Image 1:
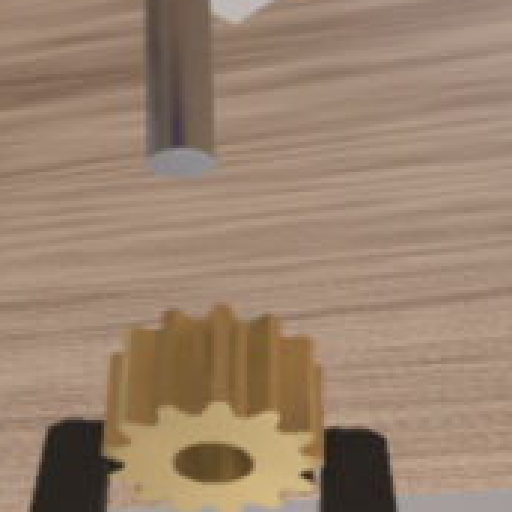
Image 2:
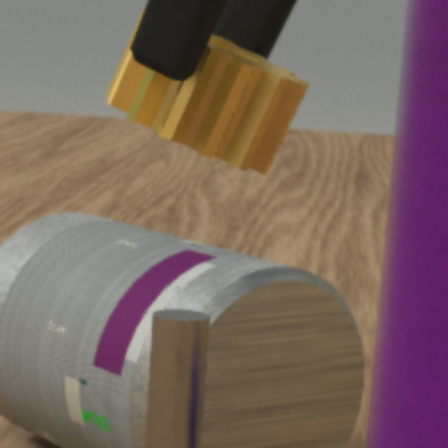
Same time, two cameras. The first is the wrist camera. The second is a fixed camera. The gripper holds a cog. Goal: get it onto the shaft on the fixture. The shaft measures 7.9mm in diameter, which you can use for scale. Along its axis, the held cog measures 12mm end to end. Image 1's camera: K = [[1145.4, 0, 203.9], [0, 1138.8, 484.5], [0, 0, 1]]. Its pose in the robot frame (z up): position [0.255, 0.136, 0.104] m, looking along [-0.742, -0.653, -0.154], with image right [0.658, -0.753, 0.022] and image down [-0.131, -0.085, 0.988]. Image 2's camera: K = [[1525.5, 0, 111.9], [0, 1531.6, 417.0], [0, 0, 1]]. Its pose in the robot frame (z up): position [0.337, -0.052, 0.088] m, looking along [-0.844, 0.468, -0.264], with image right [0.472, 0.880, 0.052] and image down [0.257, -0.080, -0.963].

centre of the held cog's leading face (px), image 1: (216,370)
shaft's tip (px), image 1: (181,163)
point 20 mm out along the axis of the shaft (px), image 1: (184,332)
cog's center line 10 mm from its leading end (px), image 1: (213,446)
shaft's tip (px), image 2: (181,315)
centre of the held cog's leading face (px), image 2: (187,134)
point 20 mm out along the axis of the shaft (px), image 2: (191,167)
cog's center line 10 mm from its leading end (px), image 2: (219,62)
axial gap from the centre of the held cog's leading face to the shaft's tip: 24.5 mm
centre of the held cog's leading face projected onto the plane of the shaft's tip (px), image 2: (175,319)
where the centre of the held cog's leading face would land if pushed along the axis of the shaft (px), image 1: (210,162)
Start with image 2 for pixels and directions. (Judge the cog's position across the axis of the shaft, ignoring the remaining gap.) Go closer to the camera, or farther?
Farther.
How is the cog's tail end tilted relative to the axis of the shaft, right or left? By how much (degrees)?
21° right
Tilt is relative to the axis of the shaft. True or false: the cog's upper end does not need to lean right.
true
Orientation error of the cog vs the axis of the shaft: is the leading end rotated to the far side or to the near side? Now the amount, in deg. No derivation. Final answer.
4° to the far side
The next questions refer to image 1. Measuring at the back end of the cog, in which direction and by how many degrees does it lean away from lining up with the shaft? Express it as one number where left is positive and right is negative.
+3°
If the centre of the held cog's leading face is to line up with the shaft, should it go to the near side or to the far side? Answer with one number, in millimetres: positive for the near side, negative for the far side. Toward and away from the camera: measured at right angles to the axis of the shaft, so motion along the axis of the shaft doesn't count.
-0.2
